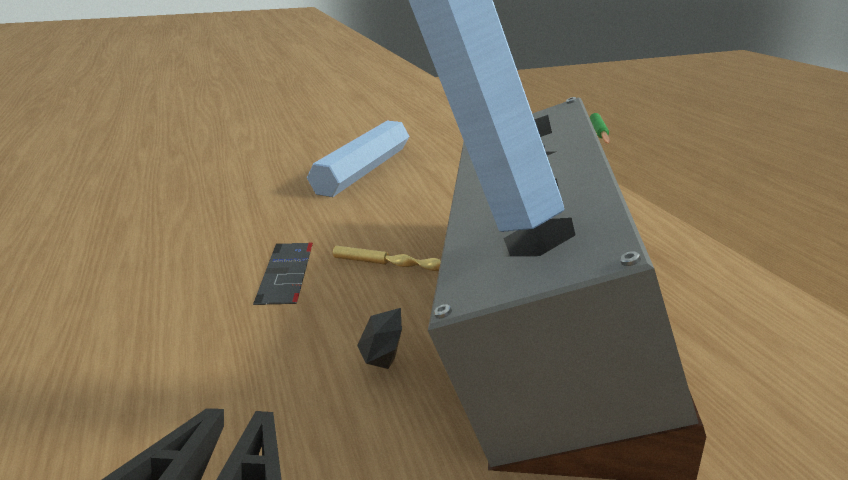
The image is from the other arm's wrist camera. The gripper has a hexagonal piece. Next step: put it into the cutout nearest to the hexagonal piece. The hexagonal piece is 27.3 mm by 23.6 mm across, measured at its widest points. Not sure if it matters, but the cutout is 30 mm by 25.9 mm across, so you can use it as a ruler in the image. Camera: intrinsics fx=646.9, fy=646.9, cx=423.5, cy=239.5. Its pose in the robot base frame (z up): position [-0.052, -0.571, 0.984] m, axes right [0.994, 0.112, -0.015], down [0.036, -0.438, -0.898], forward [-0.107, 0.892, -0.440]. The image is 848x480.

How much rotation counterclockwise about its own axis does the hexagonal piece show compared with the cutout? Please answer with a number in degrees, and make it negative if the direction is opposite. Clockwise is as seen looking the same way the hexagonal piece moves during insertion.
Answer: 2

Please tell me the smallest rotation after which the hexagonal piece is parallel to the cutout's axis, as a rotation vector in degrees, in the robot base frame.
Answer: [2, 1, 1]

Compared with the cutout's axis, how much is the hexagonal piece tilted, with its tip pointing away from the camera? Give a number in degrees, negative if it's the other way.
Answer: -3

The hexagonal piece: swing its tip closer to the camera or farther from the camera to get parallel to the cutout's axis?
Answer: Farther

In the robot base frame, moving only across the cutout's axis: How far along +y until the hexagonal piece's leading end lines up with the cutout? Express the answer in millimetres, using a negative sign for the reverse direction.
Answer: -2

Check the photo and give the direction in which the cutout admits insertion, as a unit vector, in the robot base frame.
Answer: [0.36, 0.00, -0.93]

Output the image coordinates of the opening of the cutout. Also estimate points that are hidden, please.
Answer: (537, 236)

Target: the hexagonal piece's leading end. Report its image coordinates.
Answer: (531, 215)

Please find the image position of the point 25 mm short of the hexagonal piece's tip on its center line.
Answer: (507, 151)

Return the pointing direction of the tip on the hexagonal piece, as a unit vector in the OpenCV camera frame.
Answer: [0.38, 0.86, 0.33]

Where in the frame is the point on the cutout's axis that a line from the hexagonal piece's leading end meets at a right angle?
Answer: (531, 217)

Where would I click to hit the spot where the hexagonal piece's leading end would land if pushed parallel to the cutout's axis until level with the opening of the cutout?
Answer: (537, 234)
